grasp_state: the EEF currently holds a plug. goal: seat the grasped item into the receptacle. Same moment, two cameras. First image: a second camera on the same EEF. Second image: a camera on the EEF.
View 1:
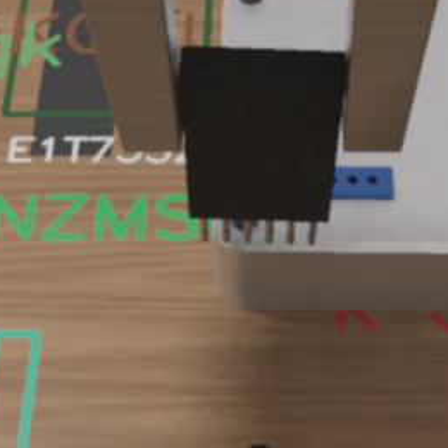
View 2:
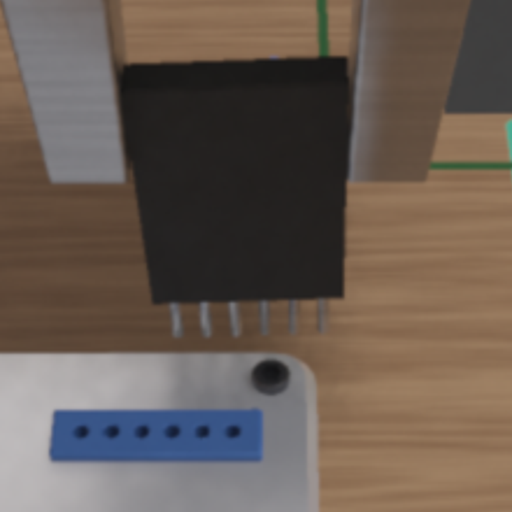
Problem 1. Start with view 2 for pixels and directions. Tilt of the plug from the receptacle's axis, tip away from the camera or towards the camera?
Towards
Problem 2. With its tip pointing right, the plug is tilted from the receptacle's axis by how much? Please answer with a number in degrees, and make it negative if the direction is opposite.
2
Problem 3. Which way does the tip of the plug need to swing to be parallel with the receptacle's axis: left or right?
Left
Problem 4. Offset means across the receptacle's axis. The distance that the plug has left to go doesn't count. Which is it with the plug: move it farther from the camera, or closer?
Move it closer to the camera, 14 mm.
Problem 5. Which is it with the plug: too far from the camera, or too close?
Too far from the camera, 14 mm.
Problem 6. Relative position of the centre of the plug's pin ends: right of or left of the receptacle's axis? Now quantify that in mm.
12 mm right
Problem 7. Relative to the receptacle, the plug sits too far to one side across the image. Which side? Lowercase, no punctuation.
right
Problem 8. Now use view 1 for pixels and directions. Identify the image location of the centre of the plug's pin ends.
[258, 240]
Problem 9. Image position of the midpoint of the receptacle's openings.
[322, 178]
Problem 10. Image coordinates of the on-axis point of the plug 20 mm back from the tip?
[261, 142]
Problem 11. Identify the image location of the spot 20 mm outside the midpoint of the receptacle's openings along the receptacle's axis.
[328, 74]
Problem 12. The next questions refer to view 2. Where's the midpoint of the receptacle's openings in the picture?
[156, 430]
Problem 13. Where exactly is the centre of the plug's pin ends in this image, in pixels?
[250, 331]
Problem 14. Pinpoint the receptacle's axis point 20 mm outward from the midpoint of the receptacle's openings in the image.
[140, 301]
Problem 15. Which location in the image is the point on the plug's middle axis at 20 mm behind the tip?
[242, 191]
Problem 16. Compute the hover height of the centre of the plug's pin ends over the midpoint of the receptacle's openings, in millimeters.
0
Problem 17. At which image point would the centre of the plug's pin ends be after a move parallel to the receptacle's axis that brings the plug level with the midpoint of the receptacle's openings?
[250, 334]
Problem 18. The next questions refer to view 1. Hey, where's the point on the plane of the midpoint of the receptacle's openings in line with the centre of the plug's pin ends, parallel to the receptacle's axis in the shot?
[258, 242]
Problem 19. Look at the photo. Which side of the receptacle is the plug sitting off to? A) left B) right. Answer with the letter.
A
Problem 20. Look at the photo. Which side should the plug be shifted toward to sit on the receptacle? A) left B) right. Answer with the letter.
B
